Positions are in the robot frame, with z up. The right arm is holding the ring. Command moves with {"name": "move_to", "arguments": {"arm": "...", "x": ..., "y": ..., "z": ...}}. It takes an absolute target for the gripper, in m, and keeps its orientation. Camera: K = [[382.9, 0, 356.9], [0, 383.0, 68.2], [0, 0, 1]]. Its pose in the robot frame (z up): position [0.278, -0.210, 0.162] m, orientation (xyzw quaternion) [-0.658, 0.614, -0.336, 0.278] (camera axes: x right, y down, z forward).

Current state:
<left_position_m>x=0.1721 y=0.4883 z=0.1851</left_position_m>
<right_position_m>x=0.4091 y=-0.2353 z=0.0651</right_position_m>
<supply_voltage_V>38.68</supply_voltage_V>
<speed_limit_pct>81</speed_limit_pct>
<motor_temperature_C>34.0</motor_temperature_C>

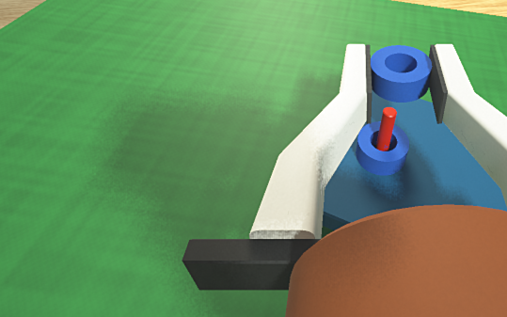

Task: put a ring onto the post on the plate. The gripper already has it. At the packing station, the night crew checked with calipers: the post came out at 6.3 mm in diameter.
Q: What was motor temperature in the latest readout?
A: 34.0 C
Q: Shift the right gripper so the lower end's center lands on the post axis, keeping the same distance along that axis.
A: {"name": "move_to", "arguments": {"arm": "right", "x": 0.4086, "y": -0.2340, "z": 0.0651}}
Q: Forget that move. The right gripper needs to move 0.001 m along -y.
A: {"name": "move_to", "arguments": {"arm": "right", "x": 0.4091, "y": -0.2363, "z": 0.0651}}
